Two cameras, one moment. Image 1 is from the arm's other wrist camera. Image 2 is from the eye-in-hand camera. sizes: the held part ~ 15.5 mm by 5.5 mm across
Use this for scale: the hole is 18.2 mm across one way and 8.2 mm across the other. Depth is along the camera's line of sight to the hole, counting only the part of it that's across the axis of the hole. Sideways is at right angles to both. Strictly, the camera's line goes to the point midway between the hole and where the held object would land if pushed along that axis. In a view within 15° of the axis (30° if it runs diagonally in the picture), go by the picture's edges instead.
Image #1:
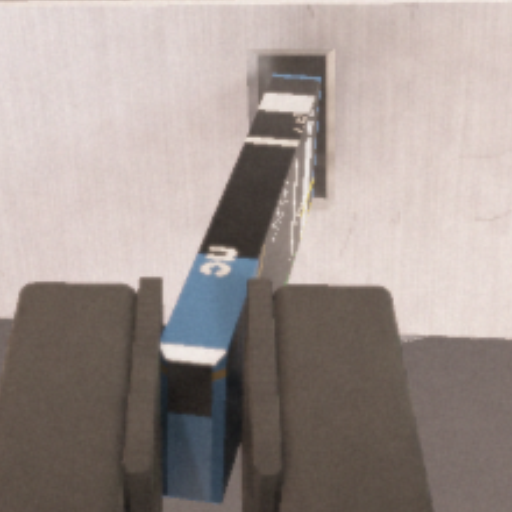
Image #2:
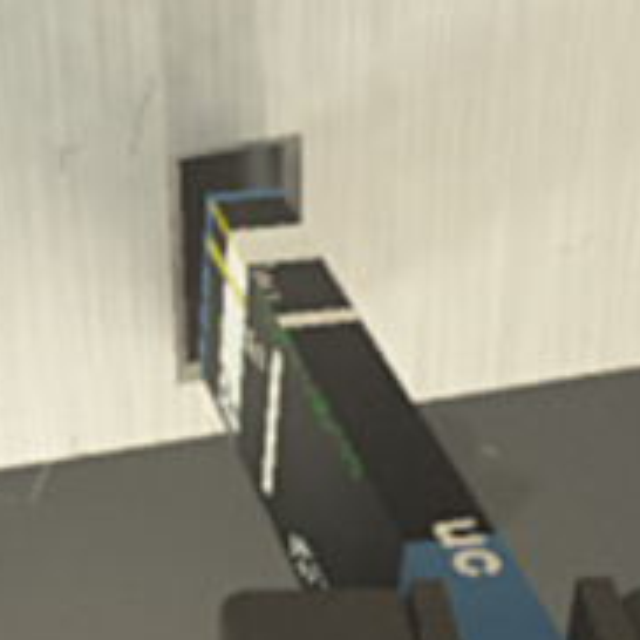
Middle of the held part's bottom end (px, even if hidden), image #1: (294, 136)
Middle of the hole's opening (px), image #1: (291, 132)
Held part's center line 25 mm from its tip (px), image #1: (261, 229)
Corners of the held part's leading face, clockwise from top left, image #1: (281, 79), (313, 81), (306, 190), (276, 187)
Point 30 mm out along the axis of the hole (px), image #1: (254, 246)
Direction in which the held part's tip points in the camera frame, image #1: [0.22, -0.59, 0.78]
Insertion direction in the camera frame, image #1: [0.20, -0.59, 0.78]
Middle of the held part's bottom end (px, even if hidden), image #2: (235, 278)
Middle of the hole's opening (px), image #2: (236, 263)
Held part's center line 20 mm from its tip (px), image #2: (309, 413)
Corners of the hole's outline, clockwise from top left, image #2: (181, 164), (287, 148), (288, 355), (189, 371)
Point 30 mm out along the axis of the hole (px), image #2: (347, 471)
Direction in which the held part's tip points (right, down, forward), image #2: [-0.18, -0.59, 0.79]
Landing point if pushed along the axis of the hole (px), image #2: (229, 267)
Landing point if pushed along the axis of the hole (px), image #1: (296, 130)
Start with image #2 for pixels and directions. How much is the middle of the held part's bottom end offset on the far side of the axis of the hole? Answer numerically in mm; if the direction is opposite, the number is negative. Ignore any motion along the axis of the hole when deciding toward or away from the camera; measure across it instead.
0
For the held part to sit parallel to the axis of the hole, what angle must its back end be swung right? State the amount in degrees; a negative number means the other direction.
0
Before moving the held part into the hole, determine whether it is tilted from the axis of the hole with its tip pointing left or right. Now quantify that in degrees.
0°
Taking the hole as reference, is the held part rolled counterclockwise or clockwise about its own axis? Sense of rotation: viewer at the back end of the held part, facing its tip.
Clockwise
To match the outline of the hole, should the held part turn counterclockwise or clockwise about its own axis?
Counterclockwise
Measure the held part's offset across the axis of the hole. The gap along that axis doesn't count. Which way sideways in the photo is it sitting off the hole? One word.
left
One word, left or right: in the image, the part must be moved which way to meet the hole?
right
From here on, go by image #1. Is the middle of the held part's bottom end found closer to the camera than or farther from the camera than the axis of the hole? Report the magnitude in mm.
0 mm
